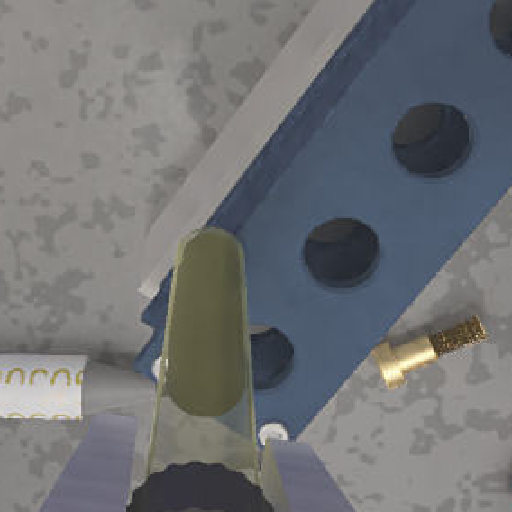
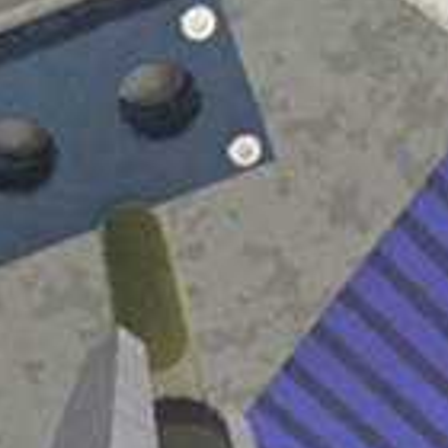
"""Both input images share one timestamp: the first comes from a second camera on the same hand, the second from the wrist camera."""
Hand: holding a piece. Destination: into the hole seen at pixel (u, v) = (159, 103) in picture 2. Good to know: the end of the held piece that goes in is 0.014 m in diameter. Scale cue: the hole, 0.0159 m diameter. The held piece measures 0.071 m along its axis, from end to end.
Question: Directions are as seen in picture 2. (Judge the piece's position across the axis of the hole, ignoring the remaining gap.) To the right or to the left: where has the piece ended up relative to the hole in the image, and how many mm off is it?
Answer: To the left, 11.8 mm

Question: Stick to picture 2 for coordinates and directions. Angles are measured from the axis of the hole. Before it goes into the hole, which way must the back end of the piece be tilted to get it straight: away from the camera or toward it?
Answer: The back end must be tilted 2.0° toward the camera.

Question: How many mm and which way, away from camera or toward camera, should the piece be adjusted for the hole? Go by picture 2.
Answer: 23.9 mm toward the camera.
